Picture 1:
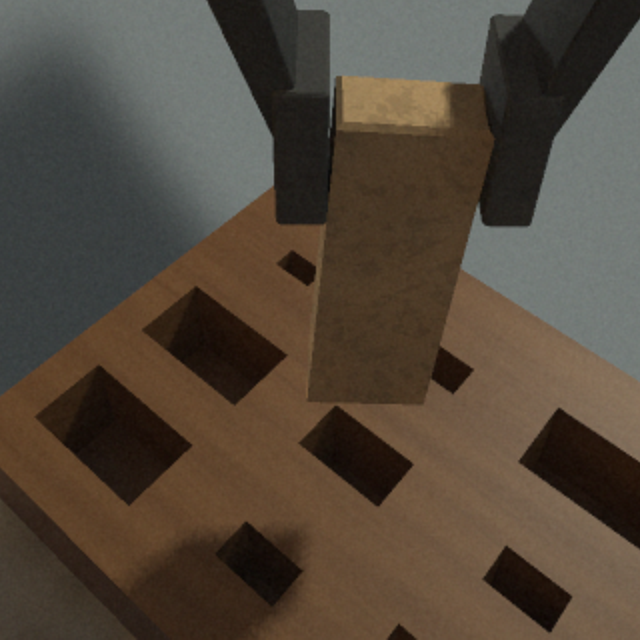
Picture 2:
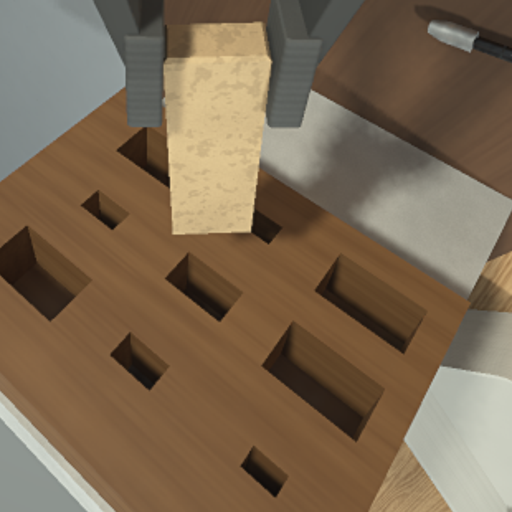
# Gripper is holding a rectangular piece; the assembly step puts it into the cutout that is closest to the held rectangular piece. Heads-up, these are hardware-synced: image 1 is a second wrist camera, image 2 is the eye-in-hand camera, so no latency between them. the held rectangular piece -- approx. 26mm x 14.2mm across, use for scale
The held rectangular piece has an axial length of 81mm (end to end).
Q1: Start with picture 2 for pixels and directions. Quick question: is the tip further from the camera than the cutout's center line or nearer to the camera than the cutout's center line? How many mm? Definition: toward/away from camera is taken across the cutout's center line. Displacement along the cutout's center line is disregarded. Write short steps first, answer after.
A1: Picture 2: tip at x=210, y=216, cutout at x=203, y=285
Picture 1: tip at x=364, y=378, cutout at x=356, y=453
Let g be the gap along the axis, d the offset away from picture 2's camera, and s the offset to the right in picture 2
s ≈ -0.6 mm
In picture 2 it looks 22.7 mm out along the axis: 0.46 g + 0.89 d = 22.7
In picture 1 it looks 16.3 mm out along the axis: 0.47 g - 0.88 d + 0.05 s = 16.3
Solving: g = 41.9 mm, d = 3.8 mm
So: further, 3.8 mm

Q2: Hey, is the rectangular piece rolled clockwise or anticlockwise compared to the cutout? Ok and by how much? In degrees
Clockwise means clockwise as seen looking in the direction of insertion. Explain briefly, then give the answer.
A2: Across its tip, its midline runs from x=175, y=217 to x=245, y=215
Matched to the cutout, that would run from x=183, y=197 to x=238, y=235
So it's rolled about 41° anticlockwise
So: anticlockwise, 41°

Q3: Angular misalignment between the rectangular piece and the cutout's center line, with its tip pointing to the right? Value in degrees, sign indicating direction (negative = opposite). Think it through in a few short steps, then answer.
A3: Tip at x=210, y=216
50 mm back along its center line: x=213, y=121
If it were straight, that would be at x=222, y=118
The difference has a component of 8.8 px to the left
At about 3.52 px/mm, that's 8.8 / 3.52 = 2.5 mm
Its back end leans asin(2.5 / 50) = 3° that way, so its tip points to the right
So: 3

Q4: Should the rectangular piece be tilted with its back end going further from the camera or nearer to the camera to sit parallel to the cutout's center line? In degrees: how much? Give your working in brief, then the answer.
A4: If it were straight, the rectangular piece would be seen about 33° from end-on
It's seen about 32° from end-on
Its back end leans 33 - 32 = 1° nearer to the camera, so its tip points further from the camera
So: further, 1°
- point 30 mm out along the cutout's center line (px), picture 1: x=361, y=392
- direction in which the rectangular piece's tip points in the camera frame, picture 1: [-0.11, 0.73, 0.67]
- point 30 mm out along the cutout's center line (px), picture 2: x=208, y=245
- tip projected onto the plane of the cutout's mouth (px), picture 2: x=203, y=276
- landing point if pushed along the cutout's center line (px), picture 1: x=356, y=467

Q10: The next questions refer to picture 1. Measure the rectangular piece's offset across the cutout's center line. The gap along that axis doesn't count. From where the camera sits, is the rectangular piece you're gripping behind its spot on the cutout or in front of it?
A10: In front

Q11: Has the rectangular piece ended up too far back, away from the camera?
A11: No
